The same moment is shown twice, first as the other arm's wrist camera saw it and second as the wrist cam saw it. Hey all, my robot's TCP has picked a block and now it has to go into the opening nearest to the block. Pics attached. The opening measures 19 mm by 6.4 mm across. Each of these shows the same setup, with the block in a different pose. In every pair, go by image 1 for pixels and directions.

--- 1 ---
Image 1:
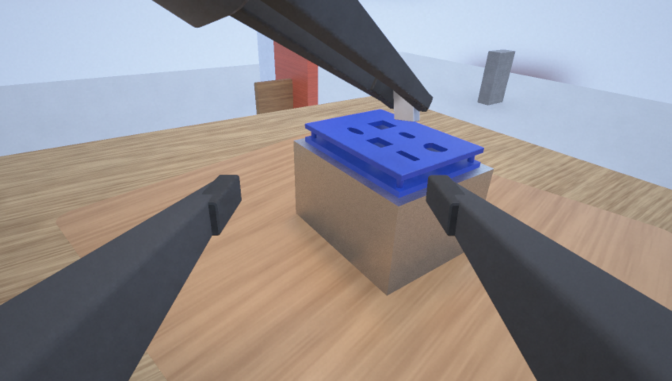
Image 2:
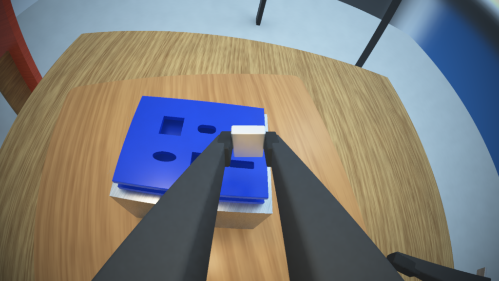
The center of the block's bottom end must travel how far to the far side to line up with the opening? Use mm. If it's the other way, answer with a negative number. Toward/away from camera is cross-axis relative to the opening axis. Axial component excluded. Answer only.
4
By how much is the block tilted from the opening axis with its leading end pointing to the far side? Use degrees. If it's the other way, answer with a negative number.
-7
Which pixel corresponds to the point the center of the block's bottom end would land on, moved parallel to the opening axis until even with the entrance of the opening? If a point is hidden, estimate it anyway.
[401, 157]
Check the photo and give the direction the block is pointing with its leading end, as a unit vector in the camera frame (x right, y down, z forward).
[0.09, 0.93, 0.36]

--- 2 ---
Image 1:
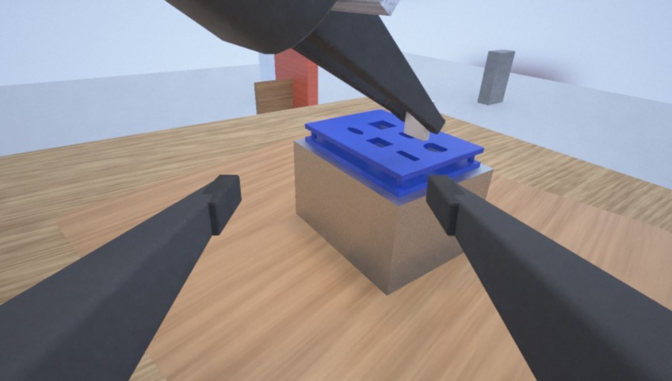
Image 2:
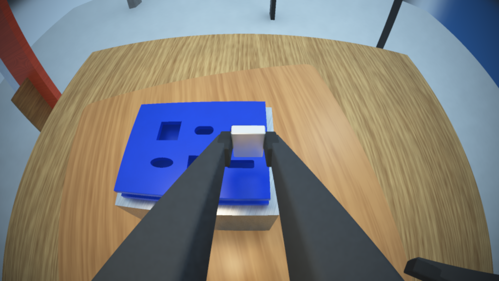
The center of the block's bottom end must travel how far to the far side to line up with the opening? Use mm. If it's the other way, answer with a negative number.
4
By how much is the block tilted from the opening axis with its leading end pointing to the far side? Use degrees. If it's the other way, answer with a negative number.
0
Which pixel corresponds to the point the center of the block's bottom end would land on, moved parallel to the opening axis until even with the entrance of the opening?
[412, 158]
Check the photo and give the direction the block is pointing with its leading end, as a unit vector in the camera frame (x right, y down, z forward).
[-0.03, 0.87, 0.49]

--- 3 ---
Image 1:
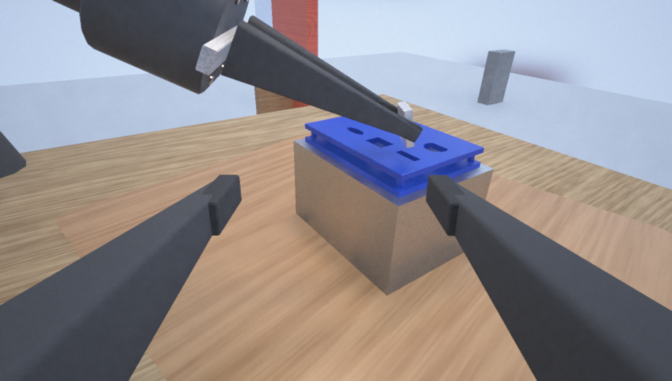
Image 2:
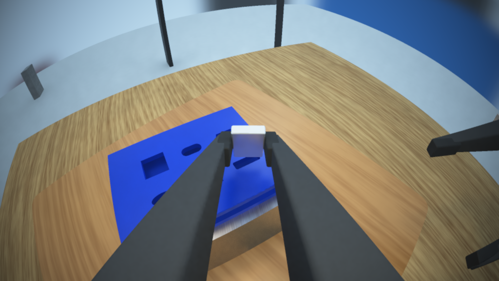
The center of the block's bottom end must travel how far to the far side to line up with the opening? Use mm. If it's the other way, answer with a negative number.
2
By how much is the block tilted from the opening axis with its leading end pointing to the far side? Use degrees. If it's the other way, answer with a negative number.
4
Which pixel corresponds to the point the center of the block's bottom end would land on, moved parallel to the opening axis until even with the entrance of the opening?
[405, 156]
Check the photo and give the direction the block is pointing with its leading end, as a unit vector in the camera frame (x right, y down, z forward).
[0.16, 0.85, 0.50]

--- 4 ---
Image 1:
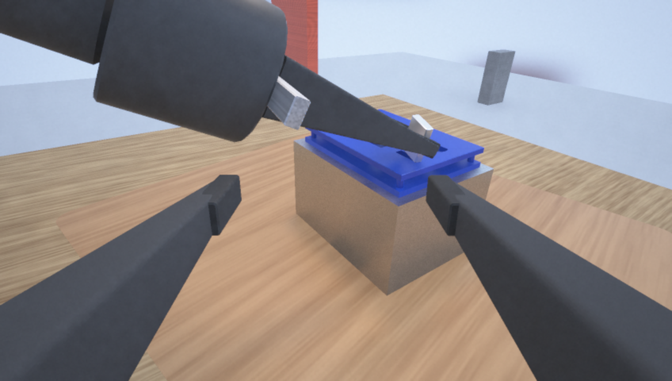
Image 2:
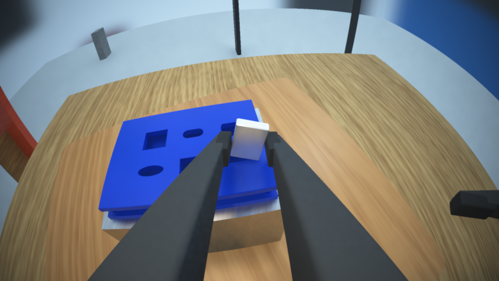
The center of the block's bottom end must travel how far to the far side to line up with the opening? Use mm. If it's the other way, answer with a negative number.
3
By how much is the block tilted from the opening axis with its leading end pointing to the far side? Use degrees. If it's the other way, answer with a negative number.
9
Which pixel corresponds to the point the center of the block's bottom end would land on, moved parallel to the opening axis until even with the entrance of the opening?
[410, 157]
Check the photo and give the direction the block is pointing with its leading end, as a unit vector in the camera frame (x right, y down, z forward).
[-0.15, 0.76, 0.63]
